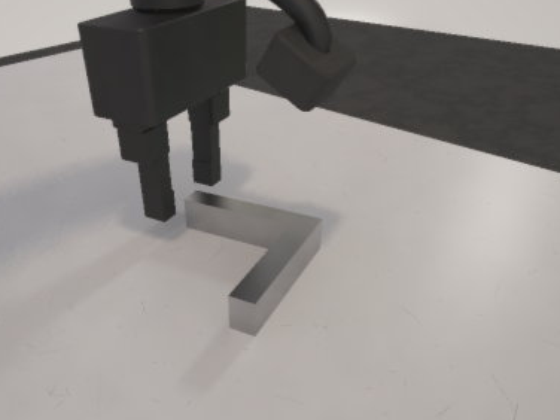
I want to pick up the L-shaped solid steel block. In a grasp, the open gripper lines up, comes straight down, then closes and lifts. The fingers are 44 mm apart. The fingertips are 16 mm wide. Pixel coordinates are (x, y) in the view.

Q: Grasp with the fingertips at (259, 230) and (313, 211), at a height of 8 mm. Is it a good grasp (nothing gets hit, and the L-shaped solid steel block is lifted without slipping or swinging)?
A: No.
